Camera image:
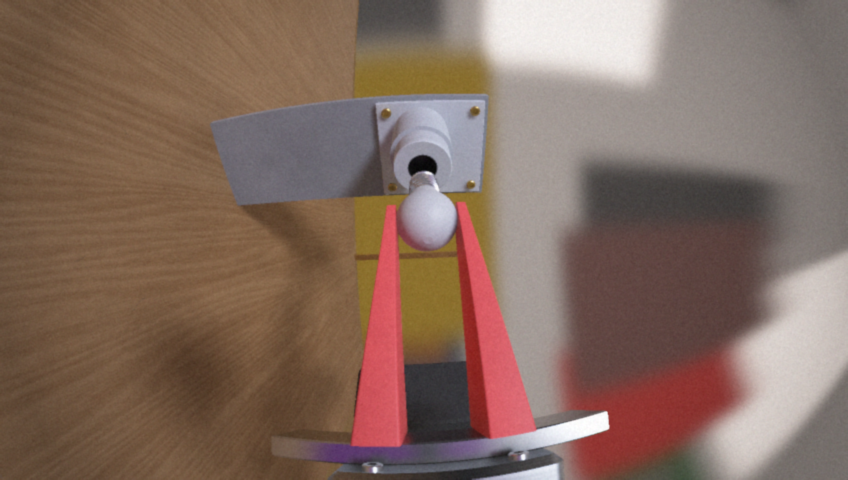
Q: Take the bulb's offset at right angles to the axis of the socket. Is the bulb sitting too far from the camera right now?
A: Yes
